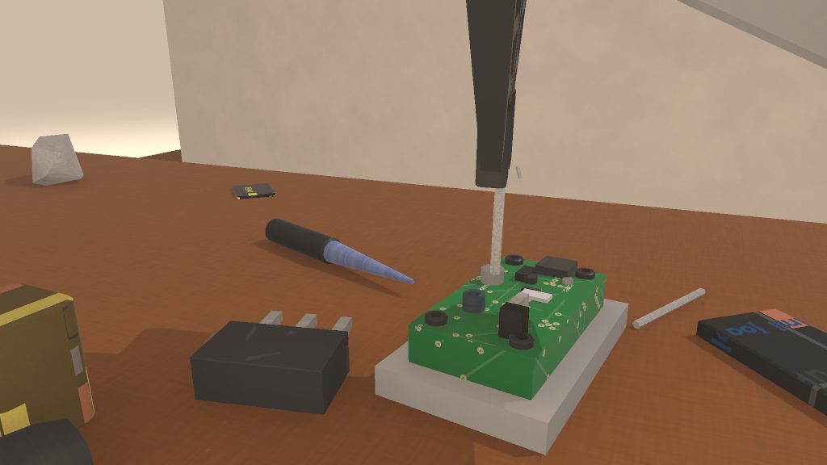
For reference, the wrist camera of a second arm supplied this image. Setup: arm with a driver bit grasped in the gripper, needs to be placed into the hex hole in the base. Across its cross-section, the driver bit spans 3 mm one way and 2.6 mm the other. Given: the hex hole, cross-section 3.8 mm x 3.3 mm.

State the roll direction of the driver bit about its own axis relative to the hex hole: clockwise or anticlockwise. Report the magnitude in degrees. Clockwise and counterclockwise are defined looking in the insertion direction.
Unclear from this view: somewhere between 3° clockwise and 40° anticlockwise. I'd look again from closer, or from another side.
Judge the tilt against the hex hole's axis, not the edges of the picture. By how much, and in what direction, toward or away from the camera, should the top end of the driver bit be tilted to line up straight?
11° away from the camera
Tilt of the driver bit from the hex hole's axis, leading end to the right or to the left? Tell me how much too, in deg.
1° left
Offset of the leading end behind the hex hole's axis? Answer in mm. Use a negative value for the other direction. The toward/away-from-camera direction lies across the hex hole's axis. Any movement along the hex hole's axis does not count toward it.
1.5
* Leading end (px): (494, 272)
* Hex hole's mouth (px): (474, 293)
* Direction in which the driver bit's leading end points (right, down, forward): [0.01, 0.88, 0.47]
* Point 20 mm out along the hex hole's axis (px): (476, 226)
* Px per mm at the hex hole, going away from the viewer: 1.4
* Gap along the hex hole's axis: 5.9 mm
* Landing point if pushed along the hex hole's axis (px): (494, 292)
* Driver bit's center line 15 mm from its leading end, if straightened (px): (497, 221)
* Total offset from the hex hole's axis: 5.8 mm
